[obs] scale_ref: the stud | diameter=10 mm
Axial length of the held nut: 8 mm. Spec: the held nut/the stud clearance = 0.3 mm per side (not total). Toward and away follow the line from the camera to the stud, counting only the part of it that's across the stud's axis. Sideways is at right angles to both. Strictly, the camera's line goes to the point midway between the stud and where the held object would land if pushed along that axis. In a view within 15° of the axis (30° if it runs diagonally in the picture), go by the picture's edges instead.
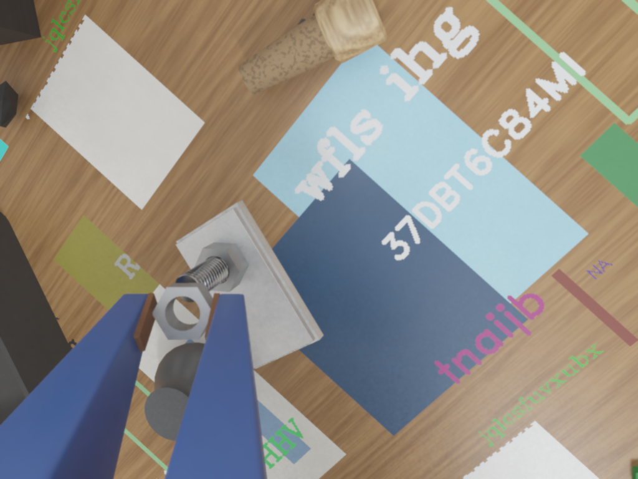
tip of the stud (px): (187, 288)
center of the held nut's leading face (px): (190, 307)
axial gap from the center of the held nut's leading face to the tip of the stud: 3 mm
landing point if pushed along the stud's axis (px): (194, 304)
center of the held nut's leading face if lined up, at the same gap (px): (182, 291)
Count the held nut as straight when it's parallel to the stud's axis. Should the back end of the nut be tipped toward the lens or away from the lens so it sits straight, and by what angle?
Away from the lens, 21°
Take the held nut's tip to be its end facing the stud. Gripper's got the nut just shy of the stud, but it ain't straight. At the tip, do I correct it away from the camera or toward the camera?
Toward
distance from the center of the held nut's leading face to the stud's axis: 6 mm
